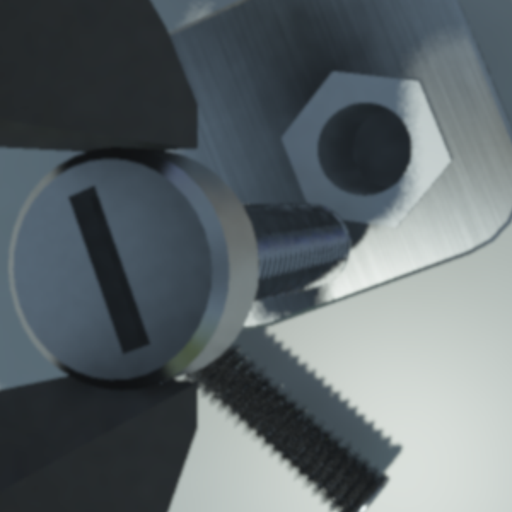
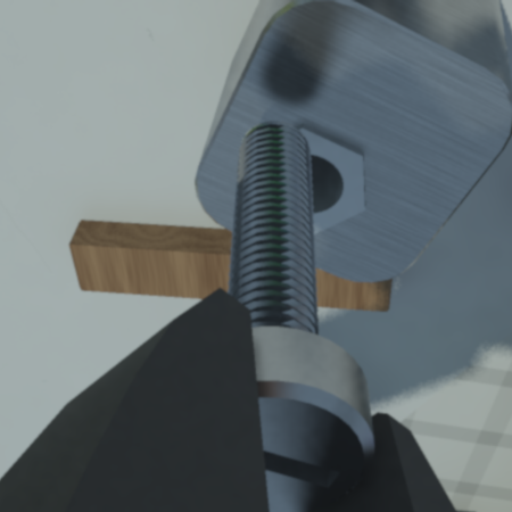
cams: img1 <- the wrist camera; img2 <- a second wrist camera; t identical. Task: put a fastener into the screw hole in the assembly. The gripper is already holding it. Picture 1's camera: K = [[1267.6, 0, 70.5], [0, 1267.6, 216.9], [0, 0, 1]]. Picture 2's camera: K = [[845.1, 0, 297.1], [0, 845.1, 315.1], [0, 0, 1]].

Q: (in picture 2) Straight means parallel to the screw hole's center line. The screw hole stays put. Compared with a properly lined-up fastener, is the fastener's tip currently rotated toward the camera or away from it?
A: The tip is rotated 4° away from the camera.
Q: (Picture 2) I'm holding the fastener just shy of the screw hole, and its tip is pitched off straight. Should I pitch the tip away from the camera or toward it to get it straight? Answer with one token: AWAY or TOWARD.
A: TOWARD
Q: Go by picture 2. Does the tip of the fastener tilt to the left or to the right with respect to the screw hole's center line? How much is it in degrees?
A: Left, 6 deg
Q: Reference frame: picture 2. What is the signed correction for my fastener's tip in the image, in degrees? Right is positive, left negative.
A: 6°
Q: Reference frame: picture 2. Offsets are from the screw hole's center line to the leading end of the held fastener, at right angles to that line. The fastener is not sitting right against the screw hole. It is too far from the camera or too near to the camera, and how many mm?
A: Too near to the camera, by 13 mm.
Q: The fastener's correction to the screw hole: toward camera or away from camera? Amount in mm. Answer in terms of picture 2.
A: Away from camera, 13 mm.
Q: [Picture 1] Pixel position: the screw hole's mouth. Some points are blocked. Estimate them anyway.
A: [364, 149]
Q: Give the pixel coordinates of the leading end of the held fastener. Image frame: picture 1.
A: [310, 245]
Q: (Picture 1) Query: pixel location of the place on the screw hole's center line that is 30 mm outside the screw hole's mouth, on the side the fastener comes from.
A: [333, 149]
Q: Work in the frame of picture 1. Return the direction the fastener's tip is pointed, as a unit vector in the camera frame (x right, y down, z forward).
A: [0.46, -0.01, 0.89]
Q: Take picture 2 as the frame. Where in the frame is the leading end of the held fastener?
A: [274, 151]
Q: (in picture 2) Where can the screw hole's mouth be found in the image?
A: [307, 184]
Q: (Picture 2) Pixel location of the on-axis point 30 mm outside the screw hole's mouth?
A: [289, 296]
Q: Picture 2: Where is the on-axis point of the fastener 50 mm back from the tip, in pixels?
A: [271, 365]
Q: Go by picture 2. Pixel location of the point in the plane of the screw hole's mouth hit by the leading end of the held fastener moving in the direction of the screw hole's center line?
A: [281, 118]
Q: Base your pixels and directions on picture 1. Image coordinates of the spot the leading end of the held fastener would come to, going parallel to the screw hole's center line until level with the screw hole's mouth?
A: [321, 240]
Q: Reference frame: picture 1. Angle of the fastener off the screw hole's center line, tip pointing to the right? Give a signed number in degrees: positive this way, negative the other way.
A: 7
